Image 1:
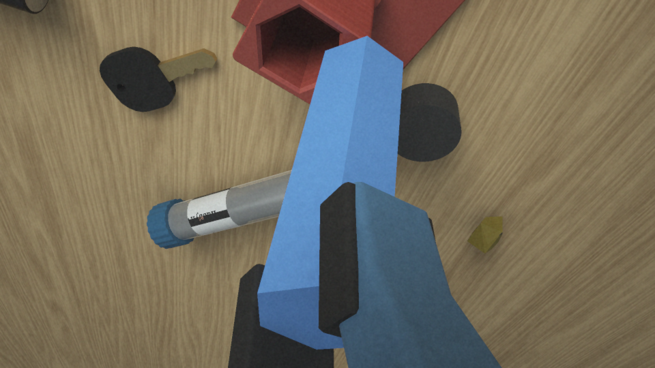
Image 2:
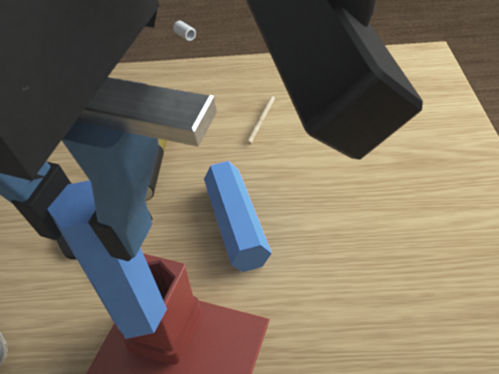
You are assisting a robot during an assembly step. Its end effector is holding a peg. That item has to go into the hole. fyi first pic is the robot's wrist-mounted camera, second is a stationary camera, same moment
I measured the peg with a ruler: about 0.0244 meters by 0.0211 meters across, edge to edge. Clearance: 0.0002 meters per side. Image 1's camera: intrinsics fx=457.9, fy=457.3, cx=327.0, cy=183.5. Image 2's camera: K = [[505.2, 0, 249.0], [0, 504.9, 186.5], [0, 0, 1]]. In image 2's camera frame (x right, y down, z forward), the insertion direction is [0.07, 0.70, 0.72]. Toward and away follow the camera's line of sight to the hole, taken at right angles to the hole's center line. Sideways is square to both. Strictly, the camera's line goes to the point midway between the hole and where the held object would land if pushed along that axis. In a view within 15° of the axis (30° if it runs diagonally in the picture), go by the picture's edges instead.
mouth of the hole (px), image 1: [299, 52]
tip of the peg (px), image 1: [361, 75]
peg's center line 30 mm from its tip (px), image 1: [348, 148]
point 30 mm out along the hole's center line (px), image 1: [278, 117]
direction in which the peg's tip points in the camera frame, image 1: [0.15, -0.73, 0.67]
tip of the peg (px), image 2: [139, 314]
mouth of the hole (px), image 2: [147, 282]
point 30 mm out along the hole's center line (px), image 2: [132, 243]
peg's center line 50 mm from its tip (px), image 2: [104, 244]
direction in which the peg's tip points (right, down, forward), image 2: [0.12, 0.70, 0.70]
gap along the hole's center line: 2 mm
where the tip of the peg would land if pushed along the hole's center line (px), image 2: [140, 317]
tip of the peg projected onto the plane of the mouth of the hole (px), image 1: [361, 71]

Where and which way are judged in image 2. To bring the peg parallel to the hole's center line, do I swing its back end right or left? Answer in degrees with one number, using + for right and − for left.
2.1

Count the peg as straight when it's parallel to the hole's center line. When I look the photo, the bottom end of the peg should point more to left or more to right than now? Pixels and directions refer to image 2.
left

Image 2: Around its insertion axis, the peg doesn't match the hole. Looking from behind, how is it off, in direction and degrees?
Clockwise by 2.1°

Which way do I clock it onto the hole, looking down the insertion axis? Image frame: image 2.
Counterclockwise

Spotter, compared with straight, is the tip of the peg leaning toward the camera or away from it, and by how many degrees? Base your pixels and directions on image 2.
Toward the camera, 2.2°

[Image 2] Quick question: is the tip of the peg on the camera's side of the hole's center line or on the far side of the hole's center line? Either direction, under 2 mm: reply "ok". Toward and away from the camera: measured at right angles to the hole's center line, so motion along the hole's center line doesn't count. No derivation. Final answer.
camera's side

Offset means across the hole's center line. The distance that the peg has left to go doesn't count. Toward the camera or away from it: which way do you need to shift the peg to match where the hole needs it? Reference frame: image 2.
Away
